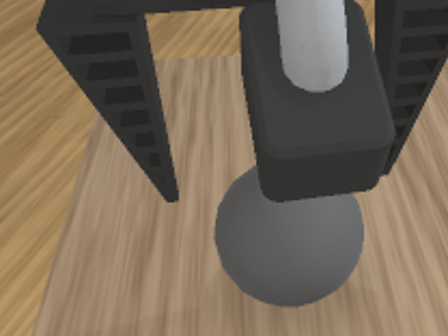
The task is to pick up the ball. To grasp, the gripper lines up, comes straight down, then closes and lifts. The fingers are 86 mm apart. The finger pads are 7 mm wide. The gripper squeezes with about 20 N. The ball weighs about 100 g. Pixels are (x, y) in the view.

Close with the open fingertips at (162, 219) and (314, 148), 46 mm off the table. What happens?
A finger catches its edge, and pushes it aside.
